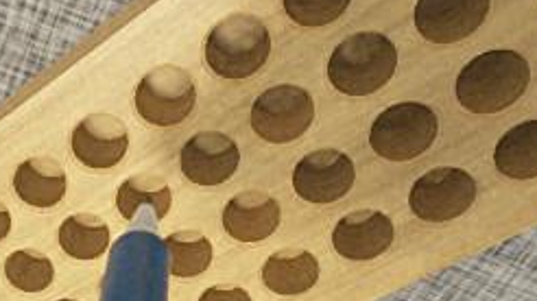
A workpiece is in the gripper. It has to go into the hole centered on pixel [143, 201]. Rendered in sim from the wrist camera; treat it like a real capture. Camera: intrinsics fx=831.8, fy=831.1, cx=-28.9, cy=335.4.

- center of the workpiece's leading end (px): [147, 197]
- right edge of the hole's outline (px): [171, 205]
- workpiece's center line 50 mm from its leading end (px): [133, 296]
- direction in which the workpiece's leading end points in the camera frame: [0.23, -0.56, 0.79]
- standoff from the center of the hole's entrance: 29 mm
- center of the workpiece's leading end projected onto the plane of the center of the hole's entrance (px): [153, 154]
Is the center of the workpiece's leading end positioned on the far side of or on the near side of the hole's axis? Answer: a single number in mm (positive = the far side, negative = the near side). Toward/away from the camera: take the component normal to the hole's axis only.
-15
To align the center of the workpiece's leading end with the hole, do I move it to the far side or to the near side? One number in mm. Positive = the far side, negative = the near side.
+15
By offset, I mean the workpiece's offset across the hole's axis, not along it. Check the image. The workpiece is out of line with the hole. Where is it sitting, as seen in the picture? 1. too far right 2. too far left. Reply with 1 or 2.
1
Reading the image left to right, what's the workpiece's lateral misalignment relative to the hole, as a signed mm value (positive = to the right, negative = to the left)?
+1 mm
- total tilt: 0°
